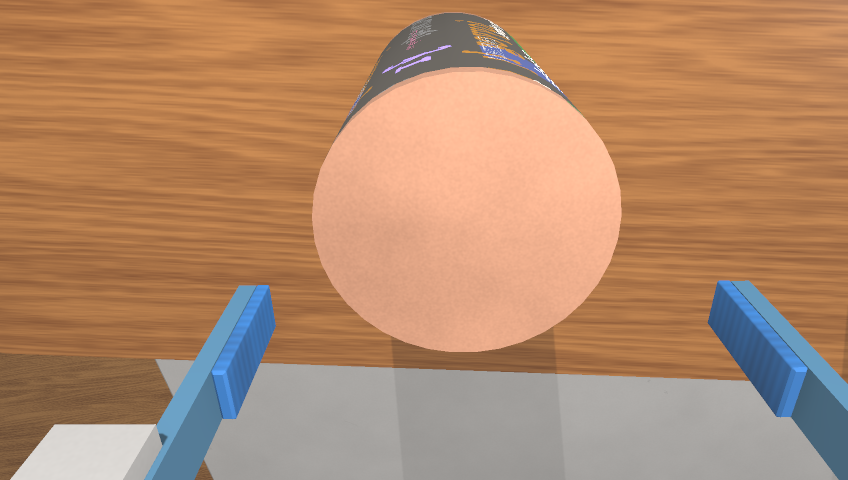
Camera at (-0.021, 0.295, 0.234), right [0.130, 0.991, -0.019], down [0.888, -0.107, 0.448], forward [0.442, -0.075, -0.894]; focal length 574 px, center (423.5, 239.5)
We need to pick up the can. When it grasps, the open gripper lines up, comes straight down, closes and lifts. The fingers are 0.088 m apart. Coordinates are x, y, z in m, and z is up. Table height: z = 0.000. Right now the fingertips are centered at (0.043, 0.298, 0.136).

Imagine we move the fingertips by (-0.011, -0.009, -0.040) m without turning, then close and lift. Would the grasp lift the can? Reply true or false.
true

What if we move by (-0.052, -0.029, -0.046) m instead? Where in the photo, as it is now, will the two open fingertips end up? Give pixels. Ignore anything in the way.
(150, 27) and (521, 19)

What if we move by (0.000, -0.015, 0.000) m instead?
(201, 312) and (634, 308)

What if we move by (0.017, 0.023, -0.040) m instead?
(404, 268) and (728, 265)

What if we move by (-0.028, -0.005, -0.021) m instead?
(244, 143) and (656, 136)

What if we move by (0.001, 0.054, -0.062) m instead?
(507, 175) and (812, 170)

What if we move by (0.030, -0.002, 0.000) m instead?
(299, 418) and (691, 416)

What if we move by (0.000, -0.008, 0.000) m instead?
(236, 309) and (672, 305)
